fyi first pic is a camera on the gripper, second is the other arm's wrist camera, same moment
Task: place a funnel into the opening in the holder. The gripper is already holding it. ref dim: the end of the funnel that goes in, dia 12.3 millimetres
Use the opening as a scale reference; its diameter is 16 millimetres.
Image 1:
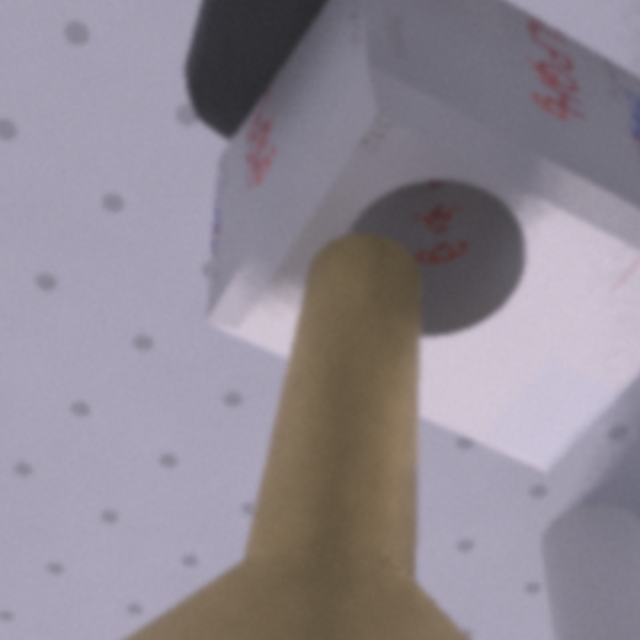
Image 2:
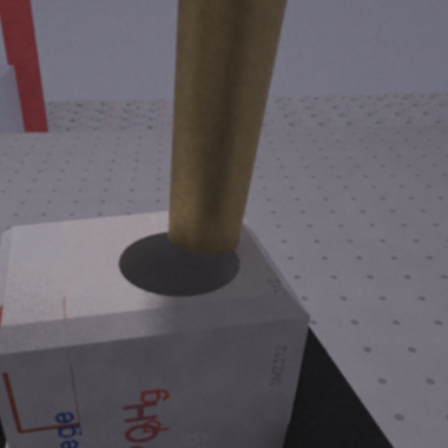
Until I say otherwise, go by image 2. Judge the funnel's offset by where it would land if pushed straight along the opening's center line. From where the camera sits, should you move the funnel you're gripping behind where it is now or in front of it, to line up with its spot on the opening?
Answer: In front

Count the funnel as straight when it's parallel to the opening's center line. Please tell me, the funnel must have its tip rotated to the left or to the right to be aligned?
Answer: To the right.

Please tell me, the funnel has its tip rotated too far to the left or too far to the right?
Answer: Too far to the left.

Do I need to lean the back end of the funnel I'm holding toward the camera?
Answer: Yes.

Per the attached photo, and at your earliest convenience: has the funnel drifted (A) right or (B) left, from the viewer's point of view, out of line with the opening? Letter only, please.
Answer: A

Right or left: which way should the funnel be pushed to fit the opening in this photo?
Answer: It should be pushed to the left.
